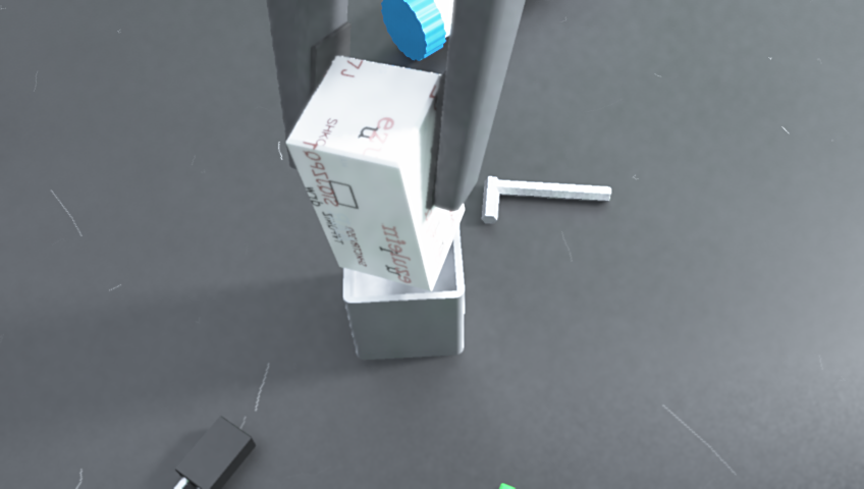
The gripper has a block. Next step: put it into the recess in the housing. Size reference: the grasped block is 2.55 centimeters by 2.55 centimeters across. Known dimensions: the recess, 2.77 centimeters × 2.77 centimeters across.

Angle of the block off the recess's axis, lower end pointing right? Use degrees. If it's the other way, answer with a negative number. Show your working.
Lower end at (403, 239)
50 mm back along its center line: (367, 111)
If it were straight, that would be at (389, 102)
The difference has a component of 23.0 px left
At about 4.78 px/mm, that's 23.0 / 4.78 = 4.8 mm
Its upper end leans asin(4.8 / 50) = 6° that way, so its lower end points right
=> 6

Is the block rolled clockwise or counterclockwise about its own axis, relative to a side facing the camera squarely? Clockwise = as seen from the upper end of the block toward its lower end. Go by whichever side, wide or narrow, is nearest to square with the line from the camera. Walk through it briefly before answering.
Across its lower end, its midline runs from (361, 229) to (445, 250)
Square to the camera, that would run from (359, 251) to (446, 227)
So it's rolled about 34° clockwise
=> clockwise

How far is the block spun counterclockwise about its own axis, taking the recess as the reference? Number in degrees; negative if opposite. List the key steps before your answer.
Across its lower end, its midline runs from (361, 229) to (445, 250)
Matched to the recess, that would run from (358, 244) to (448, 234)
So it's rolled about 23° clockwise
=> -23

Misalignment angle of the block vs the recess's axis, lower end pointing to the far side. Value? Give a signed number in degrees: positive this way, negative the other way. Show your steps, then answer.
Lower end at (403, 239)
50 mm back along its center line: (367, 111)
If it were straight, that would be at (389, 102)
The difference has a component of 6.5 px to the near side
At about 3.41 px/mm, that's 6.5 / 3.41 = 1.9 mm
Its upper end leans asin(1.9 / 50) = 2° that way, so its lower end points to the far side
=> 2

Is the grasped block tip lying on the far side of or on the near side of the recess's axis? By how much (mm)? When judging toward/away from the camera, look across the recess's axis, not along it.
0.2 mm to the far side
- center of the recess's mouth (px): (402, 249)
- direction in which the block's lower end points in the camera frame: [0.12, 0.53, 0.84]

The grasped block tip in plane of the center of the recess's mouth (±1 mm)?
no
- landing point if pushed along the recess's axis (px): (404, 249)
